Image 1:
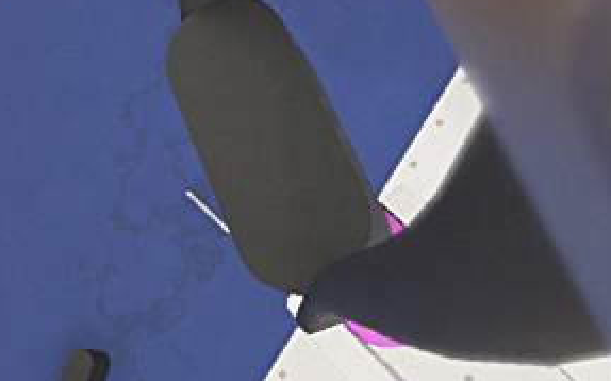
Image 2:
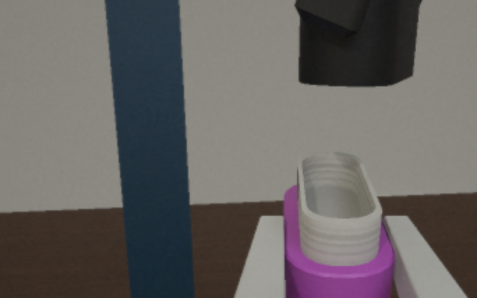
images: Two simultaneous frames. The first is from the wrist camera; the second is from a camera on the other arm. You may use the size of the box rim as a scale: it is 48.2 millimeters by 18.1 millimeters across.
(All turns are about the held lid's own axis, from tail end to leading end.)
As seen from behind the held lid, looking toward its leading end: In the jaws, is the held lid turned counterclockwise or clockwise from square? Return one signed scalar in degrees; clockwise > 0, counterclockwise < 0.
-1.7
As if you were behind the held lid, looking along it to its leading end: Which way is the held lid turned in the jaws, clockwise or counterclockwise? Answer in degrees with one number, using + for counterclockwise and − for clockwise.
1.7
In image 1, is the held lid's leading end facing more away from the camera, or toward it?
Away
